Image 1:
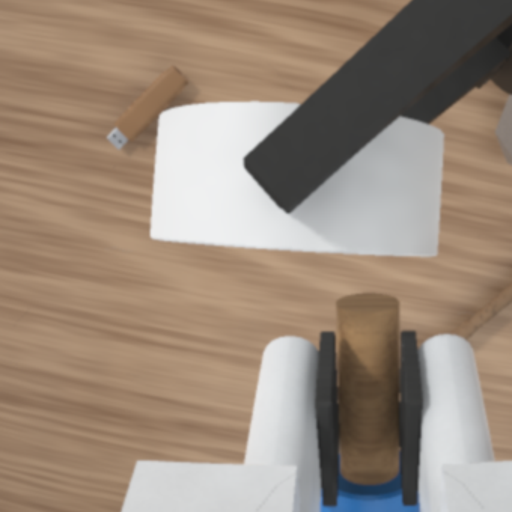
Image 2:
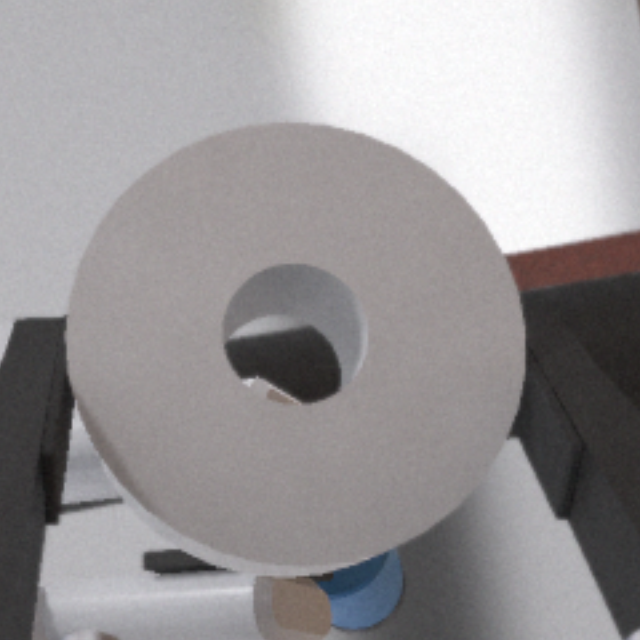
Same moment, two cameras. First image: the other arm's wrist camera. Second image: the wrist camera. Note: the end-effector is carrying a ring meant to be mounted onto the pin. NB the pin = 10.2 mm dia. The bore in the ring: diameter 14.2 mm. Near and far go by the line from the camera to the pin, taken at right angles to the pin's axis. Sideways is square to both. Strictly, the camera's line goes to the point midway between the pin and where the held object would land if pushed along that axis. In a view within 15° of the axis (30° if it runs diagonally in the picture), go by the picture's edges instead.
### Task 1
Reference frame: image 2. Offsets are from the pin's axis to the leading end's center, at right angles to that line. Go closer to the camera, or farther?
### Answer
Closer.
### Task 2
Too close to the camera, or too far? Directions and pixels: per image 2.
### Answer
Too far.
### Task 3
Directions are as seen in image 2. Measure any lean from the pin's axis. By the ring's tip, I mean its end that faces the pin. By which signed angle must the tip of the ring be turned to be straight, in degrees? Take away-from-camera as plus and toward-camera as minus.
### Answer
-9°
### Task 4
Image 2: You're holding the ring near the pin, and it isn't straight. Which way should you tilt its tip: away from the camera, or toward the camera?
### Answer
toward
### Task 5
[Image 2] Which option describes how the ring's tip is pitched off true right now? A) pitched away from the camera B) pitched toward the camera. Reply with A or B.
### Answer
A
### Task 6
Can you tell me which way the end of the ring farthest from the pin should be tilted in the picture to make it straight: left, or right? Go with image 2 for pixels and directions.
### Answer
Left
